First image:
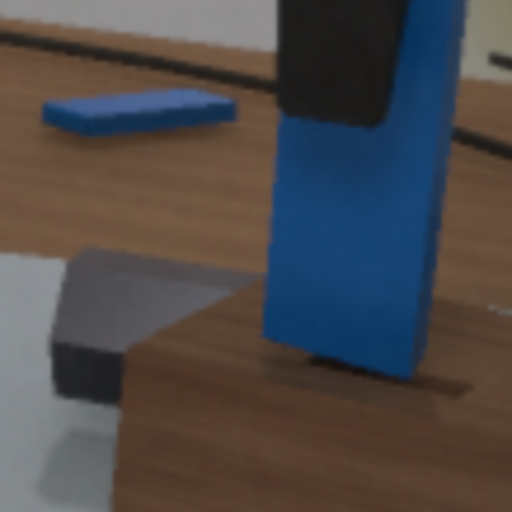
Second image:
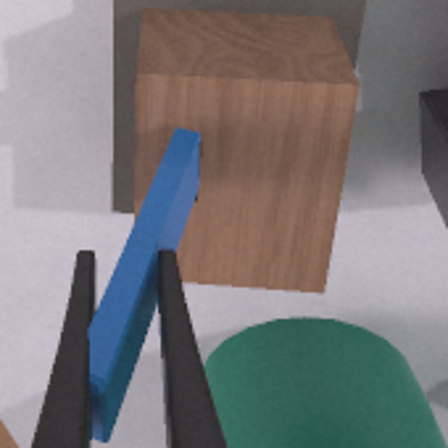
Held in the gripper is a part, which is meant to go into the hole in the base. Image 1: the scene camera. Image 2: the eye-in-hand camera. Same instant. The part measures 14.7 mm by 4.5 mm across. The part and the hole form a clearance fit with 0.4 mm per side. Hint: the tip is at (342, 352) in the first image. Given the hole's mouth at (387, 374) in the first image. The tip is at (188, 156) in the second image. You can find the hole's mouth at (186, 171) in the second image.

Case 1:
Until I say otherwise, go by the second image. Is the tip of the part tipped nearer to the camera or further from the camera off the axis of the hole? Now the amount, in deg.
nearer, 4°
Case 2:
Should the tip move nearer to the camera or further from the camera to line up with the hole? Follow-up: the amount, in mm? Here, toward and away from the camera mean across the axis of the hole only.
further, 4.7 mm
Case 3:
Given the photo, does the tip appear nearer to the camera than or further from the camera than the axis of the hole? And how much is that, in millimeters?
nearer, 4.7 mm
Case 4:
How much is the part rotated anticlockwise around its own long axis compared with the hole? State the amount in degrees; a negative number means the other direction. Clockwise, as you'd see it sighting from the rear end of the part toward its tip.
1
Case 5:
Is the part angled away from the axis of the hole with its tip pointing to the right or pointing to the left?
right
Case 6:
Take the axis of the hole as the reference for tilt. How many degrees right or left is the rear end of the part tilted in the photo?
17° left.
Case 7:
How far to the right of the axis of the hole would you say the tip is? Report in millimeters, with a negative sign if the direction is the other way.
0.4
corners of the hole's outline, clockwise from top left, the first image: (300, 362), (320, 350), (475, 385), (457, 398)
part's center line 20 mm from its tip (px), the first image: (360, 168)
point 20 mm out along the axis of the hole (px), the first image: (413, 166)
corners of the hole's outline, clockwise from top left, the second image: (174, 139), (202, 140), (197, 202), (171, 200)
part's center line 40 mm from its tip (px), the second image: (109, 357)
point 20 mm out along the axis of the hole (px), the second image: (187, 257)
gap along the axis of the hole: 1.1 mm
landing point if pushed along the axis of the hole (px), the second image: (188, 152)
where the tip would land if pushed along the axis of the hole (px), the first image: (340, 362)
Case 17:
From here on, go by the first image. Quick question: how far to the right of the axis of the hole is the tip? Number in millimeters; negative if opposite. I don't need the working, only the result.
-4.4
